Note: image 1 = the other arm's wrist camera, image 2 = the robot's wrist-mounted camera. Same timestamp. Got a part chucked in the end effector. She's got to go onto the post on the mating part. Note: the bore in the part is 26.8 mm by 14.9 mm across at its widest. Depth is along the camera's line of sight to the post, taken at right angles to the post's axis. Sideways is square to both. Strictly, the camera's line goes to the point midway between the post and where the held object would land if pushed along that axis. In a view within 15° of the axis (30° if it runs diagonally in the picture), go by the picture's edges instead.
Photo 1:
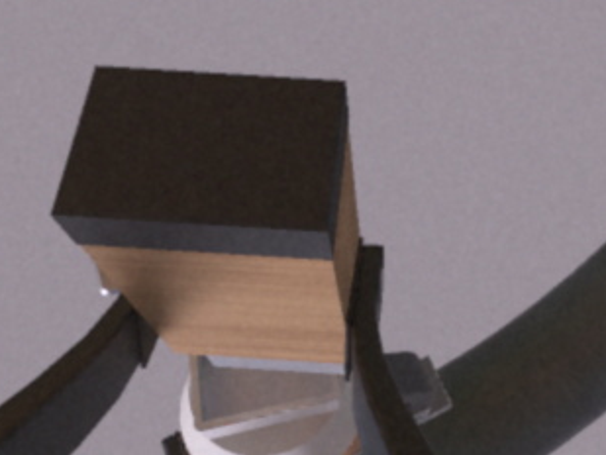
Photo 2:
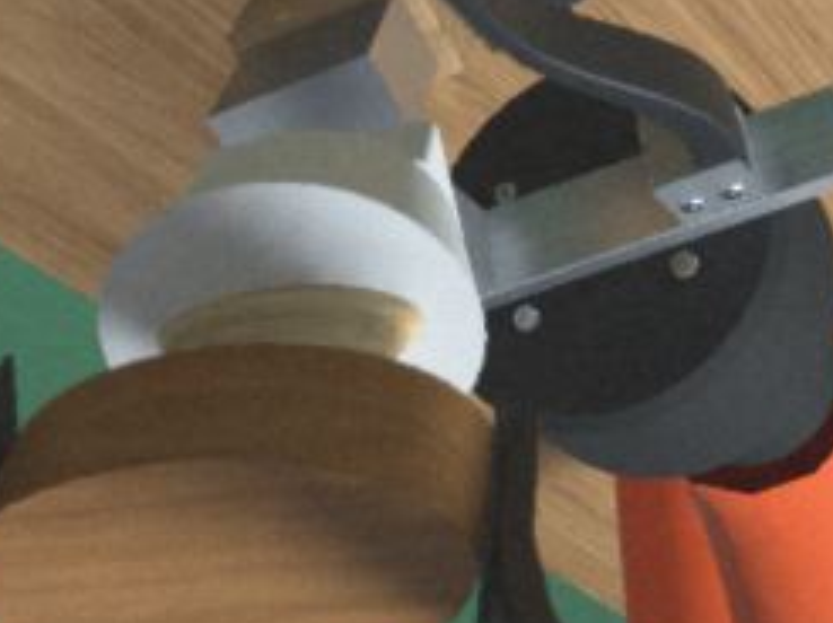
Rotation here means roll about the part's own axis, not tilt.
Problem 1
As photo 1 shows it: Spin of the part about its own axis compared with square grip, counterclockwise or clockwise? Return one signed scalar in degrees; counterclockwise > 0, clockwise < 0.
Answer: -14
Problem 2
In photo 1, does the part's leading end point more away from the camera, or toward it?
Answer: Toward
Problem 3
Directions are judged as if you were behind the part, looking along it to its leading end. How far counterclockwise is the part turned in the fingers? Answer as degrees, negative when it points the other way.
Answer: 14
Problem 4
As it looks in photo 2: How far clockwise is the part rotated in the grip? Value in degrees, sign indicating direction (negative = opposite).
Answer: -14
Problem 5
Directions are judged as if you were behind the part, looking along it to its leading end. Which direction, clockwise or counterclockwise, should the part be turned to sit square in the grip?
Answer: Clockwise
